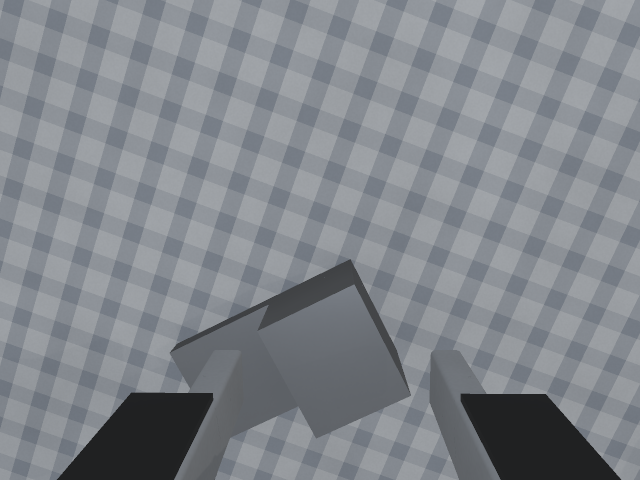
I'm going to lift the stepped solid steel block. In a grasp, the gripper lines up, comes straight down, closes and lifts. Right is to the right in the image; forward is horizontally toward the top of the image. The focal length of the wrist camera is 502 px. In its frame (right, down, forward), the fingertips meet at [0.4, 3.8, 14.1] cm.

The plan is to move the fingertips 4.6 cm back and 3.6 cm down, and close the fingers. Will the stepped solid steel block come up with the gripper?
No.

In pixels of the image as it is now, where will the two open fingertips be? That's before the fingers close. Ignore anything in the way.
[264, 450] and [406, 451]

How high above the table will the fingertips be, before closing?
2.0 cm

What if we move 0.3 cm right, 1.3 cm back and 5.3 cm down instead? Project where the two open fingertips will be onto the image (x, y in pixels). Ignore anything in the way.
[276, 348] and [410, 348]

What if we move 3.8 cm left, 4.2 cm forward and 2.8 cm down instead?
[139, 216] and [298, 215]

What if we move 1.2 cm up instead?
[235, 396] and [438, 396]
